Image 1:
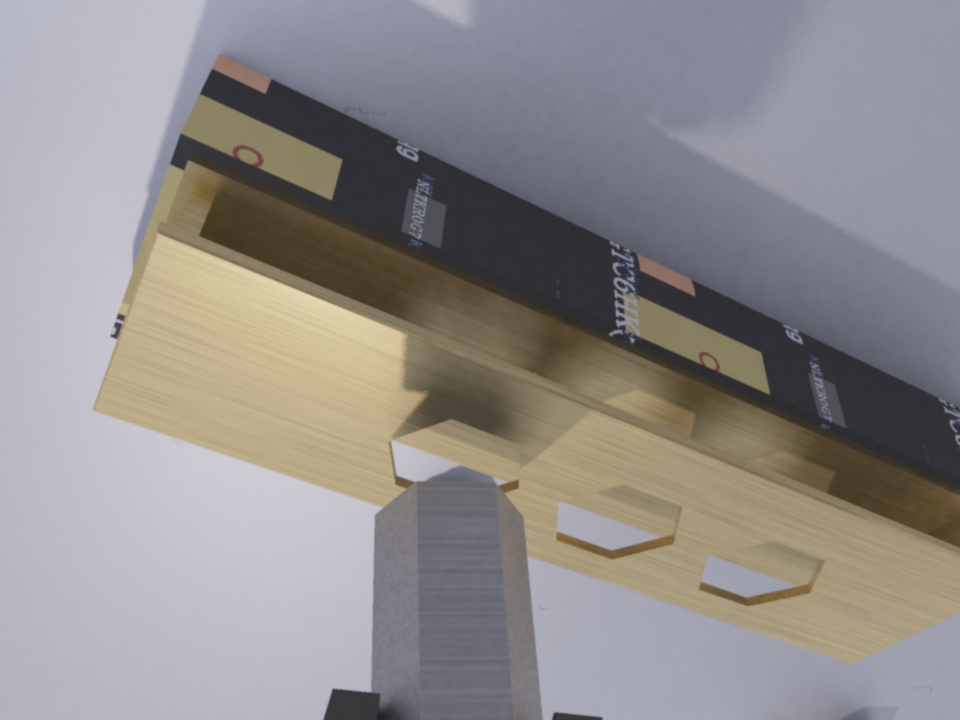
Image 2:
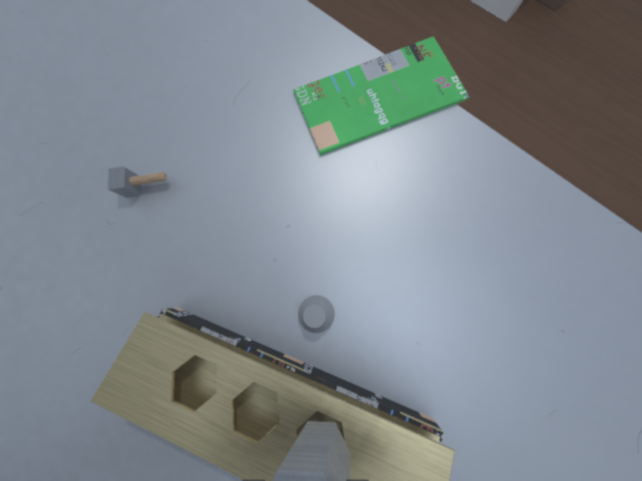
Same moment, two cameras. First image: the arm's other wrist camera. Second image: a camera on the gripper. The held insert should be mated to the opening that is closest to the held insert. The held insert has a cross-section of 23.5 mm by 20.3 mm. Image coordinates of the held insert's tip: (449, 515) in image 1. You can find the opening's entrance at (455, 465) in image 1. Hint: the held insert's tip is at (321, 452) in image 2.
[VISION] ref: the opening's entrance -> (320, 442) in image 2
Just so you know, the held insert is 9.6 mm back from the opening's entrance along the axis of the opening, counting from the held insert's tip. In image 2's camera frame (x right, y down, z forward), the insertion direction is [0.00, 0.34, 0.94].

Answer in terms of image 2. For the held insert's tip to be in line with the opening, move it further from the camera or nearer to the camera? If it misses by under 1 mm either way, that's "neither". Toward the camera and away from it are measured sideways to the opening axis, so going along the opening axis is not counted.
neither
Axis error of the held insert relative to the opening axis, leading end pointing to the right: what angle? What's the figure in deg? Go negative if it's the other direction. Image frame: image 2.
7
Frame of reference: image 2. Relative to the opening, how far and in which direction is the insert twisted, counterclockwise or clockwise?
It's twisted 21° counterclockwise.
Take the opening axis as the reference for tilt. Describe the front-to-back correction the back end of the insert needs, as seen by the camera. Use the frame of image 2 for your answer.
Leaning away from the camera
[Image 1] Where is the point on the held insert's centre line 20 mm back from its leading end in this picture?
(454, 639)
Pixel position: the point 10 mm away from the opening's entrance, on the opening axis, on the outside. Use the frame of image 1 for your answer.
(450, 517)
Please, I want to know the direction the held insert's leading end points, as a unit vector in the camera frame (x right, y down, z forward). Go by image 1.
[-0.05, -0.78, 0.63]
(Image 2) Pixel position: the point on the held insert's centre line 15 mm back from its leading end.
(316, 468)
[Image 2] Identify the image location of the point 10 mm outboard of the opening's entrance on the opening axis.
(320, 452)
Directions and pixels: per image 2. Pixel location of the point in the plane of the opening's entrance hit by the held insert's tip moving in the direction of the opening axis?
(321, 442)
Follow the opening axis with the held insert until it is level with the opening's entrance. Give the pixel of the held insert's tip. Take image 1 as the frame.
(454, 465)
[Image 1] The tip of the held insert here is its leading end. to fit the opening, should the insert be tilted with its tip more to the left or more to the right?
right
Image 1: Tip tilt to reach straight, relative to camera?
3° away from the camera.
